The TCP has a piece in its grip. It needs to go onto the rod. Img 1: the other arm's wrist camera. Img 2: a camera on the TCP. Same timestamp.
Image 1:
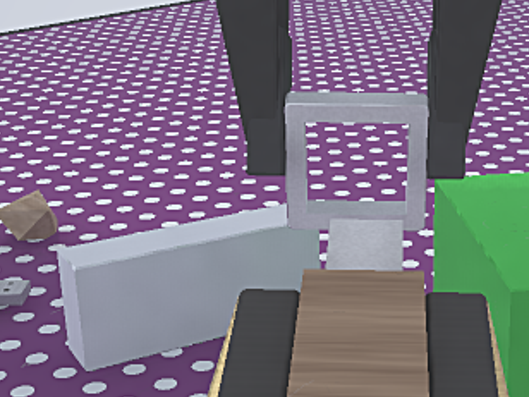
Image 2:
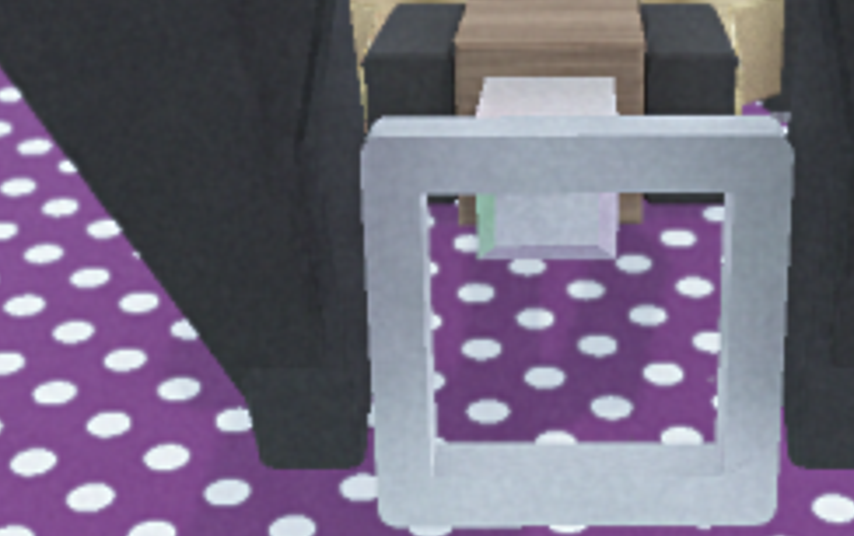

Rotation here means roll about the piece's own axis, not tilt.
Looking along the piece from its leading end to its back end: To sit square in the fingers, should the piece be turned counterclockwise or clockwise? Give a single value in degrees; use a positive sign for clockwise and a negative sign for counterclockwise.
0

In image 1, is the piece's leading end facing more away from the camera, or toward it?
toward
